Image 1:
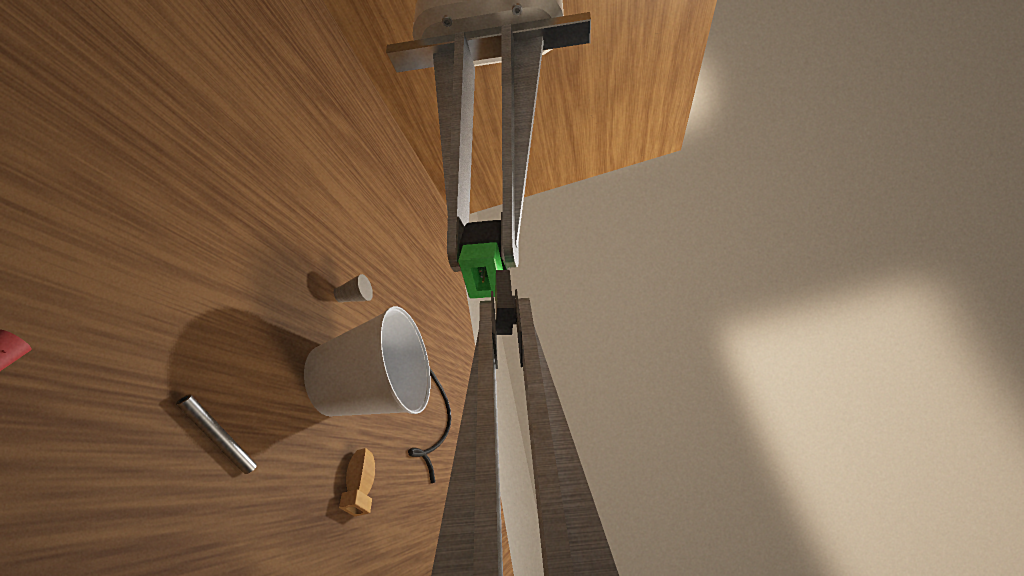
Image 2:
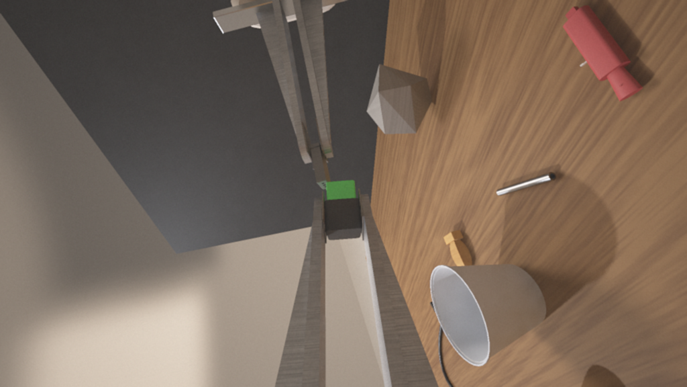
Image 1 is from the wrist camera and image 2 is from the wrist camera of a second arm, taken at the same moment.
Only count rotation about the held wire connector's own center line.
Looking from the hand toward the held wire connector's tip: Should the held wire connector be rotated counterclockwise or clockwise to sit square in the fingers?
counterclockwise
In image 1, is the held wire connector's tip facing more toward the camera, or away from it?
away
